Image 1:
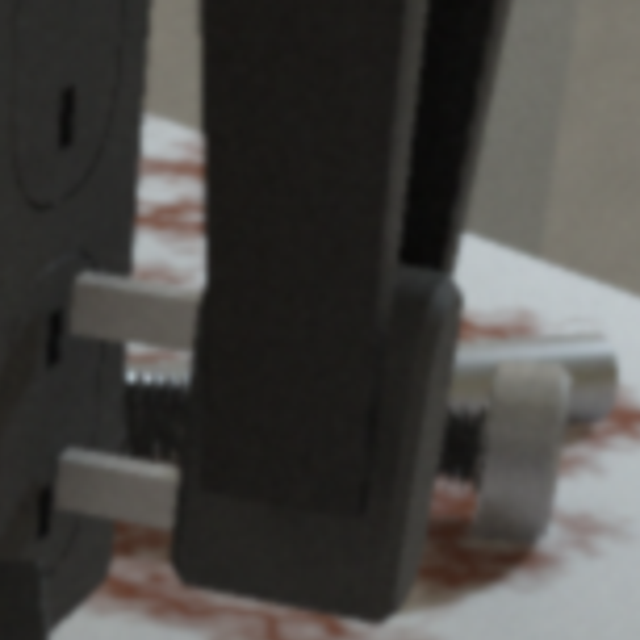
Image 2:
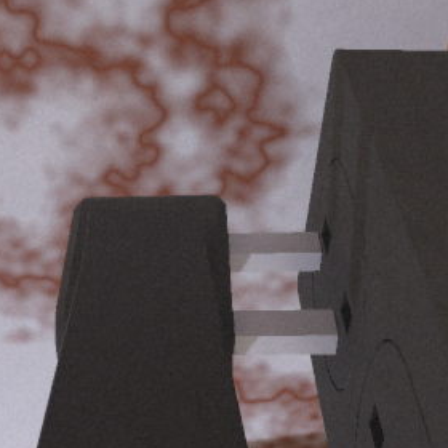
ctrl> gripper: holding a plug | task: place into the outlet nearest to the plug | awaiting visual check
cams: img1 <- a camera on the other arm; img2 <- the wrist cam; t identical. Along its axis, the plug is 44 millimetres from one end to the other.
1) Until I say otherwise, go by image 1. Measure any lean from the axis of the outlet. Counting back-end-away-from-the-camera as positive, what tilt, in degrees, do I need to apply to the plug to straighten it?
-4 degrees
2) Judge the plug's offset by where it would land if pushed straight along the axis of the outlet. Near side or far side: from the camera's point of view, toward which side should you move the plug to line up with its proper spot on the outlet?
Far side
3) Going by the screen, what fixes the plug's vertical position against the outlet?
Bring it lower
